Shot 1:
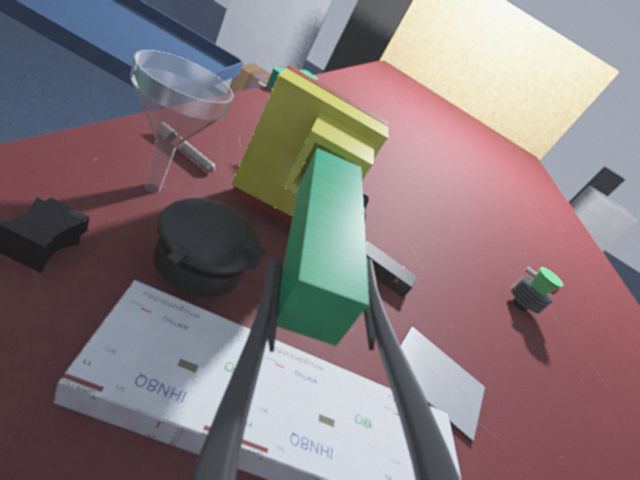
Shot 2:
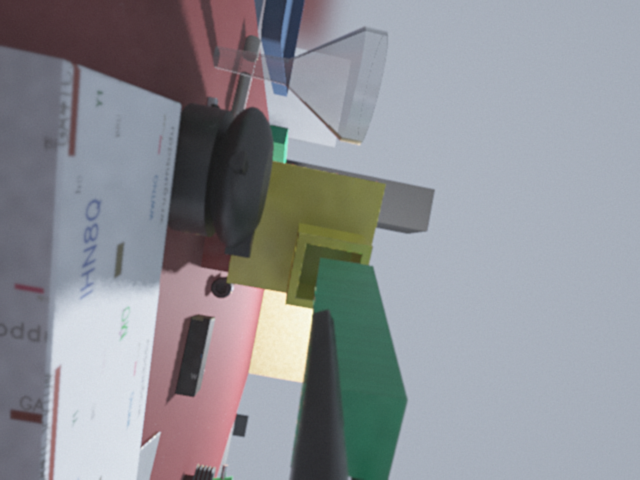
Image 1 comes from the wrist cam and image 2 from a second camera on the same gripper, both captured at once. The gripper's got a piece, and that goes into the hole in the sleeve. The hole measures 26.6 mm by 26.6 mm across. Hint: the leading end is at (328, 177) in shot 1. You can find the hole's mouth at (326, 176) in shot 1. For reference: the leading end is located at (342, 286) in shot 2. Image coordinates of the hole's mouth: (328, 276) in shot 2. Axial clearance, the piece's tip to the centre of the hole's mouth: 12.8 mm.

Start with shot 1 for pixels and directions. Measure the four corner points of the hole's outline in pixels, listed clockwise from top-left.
(315, 142), (360, 167), (335, 207), (293, 184)
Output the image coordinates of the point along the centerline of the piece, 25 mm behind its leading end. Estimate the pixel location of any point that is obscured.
(327, 204)
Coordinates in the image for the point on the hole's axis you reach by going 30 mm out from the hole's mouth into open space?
(318, 200)
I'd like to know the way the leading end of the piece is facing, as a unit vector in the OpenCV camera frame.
[0.07, -0.62, 0.78]
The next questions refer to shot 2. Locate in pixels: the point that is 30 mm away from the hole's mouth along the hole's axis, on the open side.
(333, 295)
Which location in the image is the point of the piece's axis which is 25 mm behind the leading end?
(343, 310)
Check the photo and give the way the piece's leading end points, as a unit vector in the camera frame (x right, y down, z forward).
[0.06, -0.28, 0.96]
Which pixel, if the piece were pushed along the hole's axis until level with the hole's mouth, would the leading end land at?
(339, 278)
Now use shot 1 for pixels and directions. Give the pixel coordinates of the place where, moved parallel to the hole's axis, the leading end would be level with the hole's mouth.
(331, 168)
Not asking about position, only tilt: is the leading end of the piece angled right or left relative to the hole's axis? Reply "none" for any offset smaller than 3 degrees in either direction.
left
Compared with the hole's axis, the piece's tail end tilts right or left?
right
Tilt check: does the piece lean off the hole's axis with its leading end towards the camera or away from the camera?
towards
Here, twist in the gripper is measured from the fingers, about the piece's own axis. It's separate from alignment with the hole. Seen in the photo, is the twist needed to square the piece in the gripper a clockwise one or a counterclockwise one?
It's a counterclockwise twist.
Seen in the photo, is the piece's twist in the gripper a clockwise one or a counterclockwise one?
It's a clockwise twist.
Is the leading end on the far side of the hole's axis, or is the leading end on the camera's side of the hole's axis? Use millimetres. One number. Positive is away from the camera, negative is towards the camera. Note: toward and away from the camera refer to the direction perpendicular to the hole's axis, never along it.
-5.2
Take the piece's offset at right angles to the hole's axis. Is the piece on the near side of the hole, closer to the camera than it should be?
Yes
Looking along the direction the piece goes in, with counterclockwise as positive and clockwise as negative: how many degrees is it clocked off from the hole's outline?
3°
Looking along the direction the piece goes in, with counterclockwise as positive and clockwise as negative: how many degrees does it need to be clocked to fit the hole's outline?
-3°
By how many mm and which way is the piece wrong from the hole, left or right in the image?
1.6 mm right
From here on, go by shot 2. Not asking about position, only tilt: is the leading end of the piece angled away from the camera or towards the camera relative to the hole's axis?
towards
